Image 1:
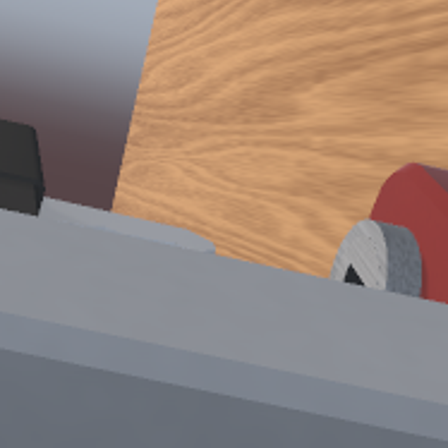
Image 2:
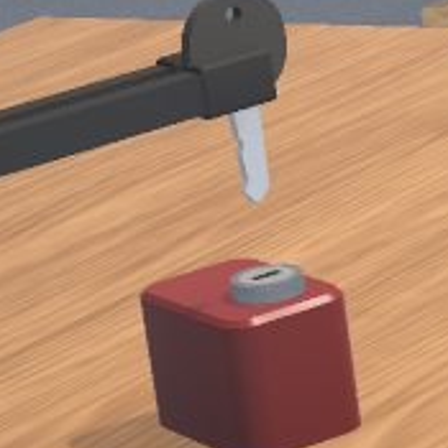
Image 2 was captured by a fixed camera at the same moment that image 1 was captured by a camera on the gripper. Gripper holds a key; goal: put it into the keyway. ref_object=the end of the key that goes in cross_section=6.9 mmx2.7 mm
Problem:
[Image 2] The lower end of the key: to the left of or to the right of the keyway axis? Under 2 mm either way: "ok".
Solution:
ok
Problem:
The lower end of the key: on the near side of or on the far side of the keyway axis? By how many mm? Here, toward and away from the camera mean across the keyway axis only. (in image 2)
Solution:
far side, 0.1 mm
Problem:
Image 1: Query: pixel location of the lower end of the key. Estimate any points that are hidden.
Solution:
(211, 255)
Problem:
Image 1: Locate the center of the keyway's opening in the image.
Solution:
(354, 286)
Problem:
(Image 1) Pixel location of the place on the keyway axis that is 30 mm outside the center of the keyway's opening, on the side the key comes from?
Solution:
(118, 234)
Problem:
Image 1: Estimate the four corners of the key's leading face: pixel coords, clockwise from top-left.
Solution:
(213, 242), (216, 249), (209, 269), (206, 261)
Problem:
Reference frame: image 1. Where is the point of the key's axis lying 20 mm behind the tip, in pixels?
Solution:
(53, 219)
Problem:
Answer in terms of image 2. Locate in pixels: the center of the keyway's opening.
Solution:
(266, 275)
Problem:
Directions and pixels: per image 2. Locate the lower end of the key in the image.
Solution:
(255, 200)
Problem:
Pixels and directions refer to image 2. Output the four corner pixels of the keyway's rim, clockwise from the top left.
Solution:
(249, 278), (276, 269), (283, 272), (256, 280)
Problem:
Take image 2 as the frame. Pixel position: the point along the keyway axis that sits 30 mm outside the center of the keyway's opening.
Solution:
(248, 150)
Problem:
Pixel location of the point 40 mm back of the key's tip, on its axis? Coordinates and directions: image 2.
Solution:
(232, 30)
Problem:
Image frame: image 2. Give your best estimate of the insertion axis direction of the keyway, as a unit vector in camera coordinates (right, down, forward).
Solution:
[0.13, 0.94, 0.31]
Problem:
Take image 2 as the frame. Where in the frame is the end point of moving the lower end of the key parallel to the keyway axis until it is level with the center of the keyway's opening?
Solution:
(266, 275)
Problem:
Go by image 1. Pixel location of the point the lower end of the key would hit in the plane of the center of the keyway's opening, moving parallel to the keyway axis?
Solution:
(354, 287)
